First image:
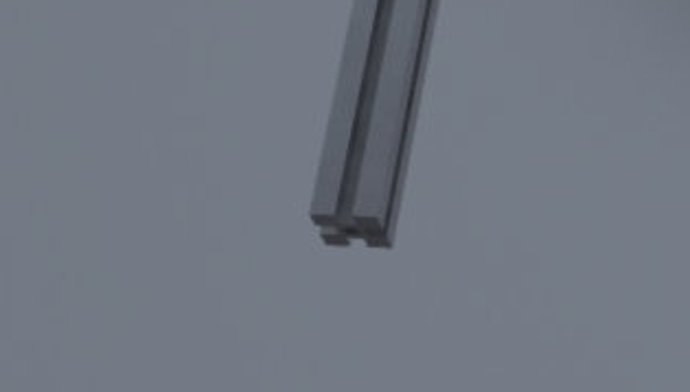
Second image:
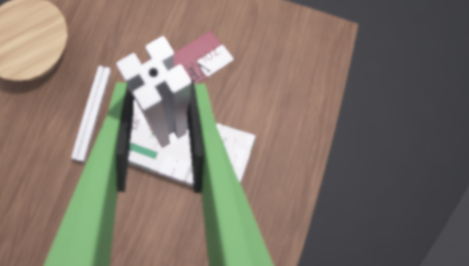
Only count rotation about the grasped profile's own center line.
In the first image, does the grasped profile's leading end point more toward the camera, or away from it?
Toward

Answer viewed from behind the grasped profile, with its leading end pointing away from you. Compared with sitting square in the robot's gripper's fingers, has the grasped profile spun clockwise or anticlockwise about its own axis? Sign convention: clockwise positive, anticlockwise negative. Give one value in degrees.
-31

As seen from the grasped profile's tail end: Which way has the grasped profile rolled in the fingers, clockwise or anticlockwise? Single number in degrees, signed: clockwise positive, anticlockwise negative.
-31

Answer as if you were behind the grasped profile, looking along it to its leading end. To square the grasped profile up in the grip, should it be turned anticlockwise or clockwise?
Clockwise

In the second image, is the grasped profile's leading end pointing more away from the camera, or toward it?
Away

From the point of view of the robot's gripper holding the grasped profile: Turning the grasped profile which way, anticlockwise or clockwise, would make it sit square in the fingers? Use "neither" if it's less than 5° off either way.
Clockwise
